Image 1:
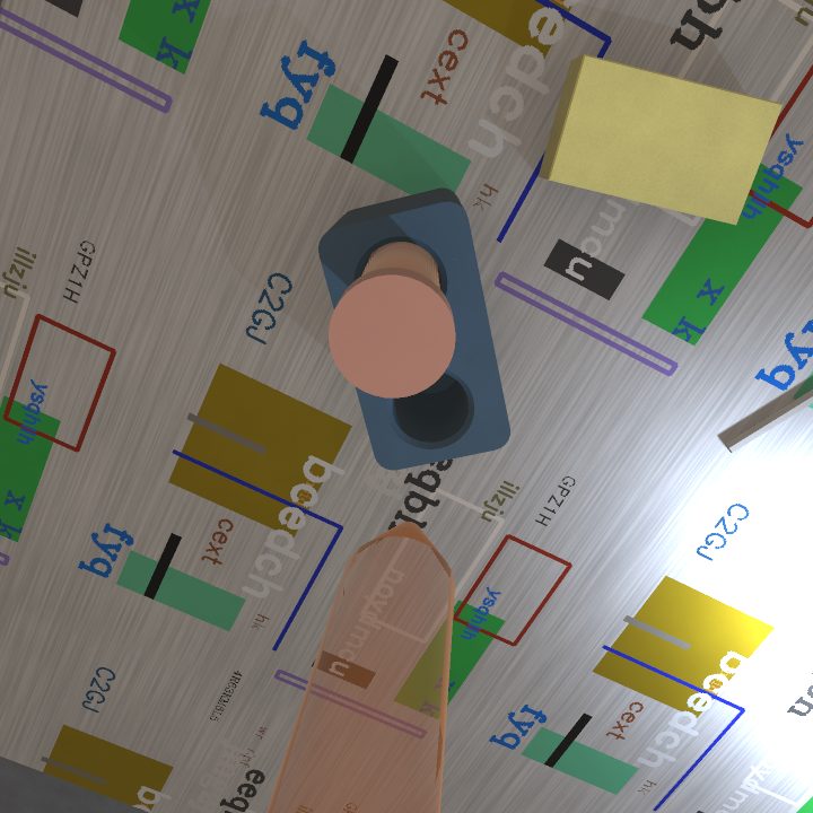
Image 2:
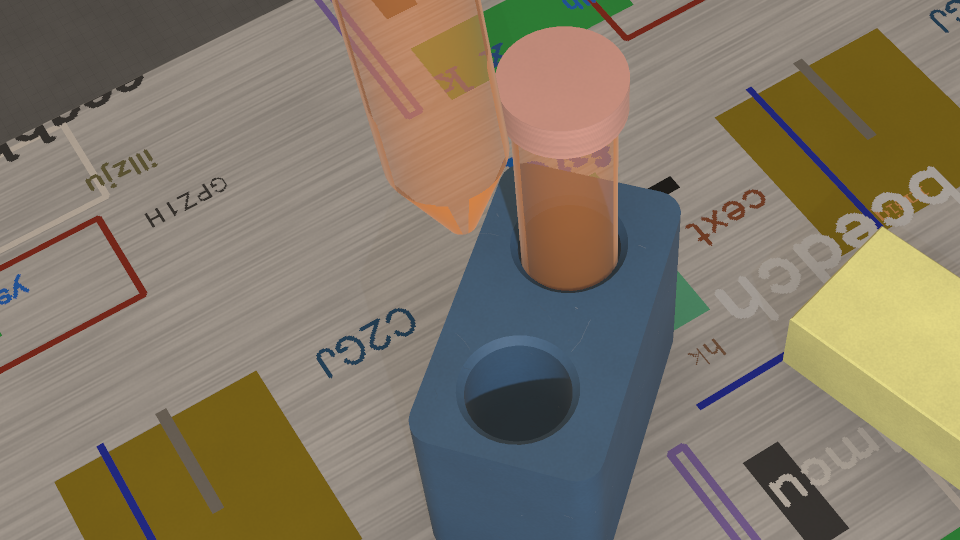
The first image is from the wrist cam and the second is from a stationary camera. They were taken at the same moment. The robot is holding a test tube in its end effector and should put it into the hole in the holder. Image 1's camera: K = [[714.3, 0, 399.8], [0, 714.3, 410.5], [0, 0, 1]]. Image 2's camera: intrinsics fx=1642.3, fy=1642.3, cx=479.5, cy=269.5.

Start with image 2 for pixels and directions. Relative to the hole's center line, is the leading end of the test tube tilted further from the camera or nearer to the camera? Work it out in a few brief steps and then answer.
If it were straight, the test tube would be seen about 35° from end-on
It's seen about 38° from end-on
Its rear end leans 38 - 35 = 3° further from the camera, so its leading end points nearer to the camera
Answer: Nearer

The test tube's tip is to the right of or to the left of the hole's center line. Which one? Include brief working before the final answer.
Leading end at (462, 222), hole at (517, 388)
Gap along the axis ≈ 79.3 mm
Pushed straight in, it lands at (485, 394)
Its miss has a component of 32.3 px to the left
Scale that way ≈ 3.82 px/mm
Offset = 32.3 / 3.82 = 8.5 mm
Answer: Left

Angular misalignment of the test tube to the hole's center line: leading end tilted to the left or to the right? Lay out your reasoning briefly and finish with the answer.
Leading end at (462, 222)
50 mm back along its center line: (425, 72)
If it were straight, that would be at (443, 77)
The difference has a component of 17.4 px to the left
At about 5.09 px/mm, that's 17.4 / 5.09 = 3.4 mm
Its rear end leans asin(3.4 / 50) = 4° that way, so its leading end points to the right
Answer: Right

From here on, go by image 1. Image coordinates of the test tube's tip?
(408, 532)

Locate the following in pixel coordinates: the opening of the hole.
(430, 409)

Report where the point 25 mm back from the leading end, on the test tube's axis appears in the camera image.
(398, 587)

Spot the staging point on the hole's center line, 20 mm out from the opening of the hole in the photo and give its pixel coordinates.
(430, 429)

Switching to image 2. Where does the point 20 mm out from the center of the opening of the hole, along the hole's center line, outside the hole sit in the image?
(513, 350)

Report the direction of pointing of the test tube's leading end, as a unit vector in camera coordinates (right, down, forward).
[0.14, 0.57, 0.81]

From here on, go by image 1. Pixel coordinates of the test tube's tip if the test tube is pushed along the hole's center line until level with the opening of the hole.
(412, 422)

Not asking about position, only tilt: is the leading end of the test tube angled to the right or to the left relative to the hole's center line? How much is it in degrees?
5° right

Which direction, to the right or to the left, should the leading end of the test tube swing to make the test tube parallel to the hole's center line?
Left
